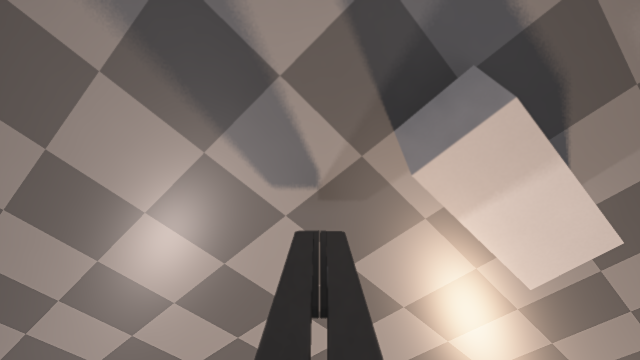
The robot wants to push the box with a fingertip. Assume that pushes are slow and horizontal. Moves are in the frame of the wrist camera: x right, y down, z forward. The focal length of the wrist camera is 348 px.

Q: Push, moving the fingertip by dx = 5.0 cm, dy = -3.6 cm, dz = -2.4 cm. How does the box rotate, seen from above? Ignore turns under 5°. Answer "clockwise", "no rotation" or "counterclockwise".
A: clockwise

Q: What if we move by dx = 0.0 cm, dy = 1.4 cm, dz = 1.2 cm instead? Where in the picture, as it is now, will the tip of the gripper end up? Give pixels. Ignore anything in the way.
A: (319, 266)

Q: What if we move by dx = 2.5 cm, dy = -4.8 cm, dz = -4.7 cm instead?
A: (437, 42)

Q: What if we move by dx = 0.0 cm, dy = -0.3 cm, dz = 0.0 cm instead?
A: (319, 225)

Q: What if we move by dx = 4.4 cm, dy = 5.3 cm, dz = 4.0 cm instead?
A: (415, 336)

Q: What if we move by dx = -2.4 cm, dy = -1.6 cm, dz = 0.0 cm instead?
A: (251, 187)
